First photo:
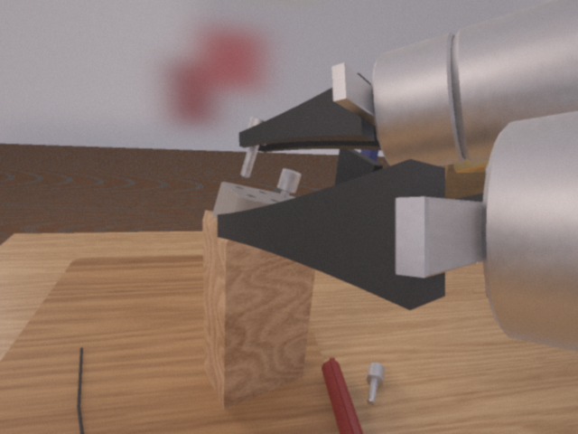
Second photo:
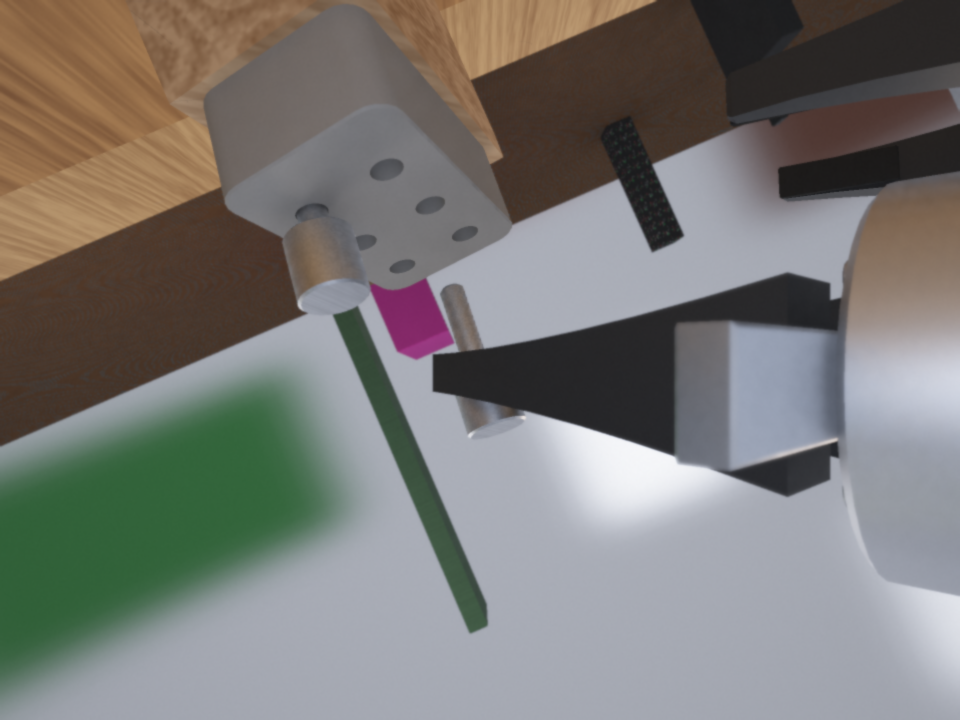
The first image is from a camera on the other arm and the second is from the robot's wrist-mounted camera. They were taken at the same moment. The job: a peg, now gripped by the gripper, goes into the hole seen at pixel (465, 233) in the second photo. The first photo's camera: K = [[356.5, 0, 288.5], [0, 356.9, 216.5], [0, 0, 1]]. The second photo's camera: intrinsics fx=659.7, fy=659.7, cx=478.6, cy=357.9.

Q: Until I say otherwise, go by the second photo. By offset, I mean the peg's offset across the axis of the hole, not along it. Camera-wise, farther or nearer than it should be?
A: Farther
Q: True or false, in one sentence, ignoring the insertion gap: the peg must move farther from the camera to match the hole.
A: False, it must not move farther from the camera.
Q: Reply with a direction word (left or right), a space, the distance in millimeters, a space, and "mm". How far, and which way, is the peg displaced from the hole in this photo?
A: left 8 mm
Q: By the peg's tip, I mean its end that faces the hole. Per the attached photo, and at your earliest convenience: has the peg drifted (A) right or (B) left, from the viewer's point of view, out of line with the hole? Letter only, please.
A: B
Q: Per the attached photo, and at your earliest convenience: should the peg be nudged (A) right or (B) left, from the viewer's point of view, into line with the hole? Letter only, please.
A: A
